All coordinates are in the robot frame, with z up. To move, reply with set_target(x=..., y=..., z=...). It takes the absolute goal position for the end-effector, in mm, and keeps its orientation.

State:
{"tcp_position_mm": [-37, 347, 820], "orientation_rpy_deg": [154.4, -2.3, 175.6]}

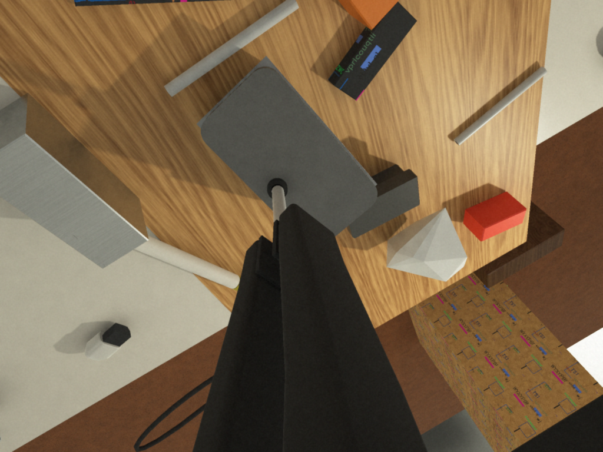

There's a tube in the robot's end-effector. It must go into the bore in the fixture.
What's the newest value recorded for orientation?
[154.4, -2.3, 175.6]
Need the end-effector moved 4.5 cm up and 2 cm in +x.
set_target(x=-17, y=347, z=865)
